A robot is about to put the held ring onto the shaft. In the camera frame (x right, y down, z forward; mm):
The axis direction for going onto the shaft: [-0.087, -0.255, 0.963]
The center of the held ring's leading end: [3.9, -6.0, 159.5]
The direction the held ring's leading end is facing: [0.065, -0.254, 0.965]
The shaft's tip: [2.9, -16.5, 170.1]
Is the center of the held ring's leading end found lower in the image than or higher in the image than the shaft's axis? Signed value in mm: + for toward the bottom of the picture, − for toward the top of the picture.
7

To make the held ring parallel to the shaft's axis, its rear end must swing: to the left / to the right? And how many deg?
9 degrees right

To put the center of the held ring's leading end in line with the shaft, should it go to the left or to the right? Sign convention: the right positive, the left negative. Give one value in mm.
0
